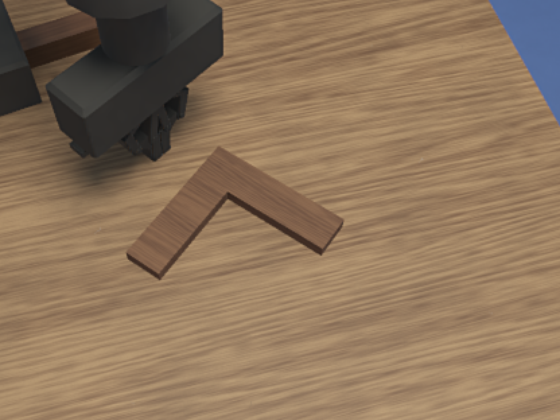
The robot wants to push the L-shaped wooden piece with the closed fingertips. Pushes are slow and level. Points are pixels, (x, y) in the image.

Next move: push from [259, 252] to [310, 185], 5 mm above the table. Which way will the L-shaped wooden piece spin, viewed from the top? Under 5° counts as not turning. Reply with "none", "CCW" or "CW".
CCW
